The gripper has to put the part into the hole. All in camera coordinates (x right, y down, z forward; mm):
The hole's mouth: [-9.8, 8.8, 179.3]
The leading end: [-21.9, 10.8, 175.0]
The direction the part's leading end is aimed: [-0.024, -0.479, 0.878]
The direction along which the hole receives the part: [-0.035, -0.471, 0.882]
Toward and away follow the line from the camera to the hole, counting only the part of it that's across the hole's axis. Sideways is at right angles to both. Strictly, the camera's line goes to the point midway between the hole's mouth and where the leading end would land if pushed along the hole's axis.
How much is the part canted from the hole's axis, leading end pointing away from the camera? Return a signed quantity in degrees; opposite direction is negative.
-1
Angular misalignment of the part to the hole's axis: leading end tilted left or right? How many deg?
Right, 1 deg
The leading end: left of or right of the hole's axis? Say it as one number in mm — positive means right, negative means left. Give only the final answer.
-12.2
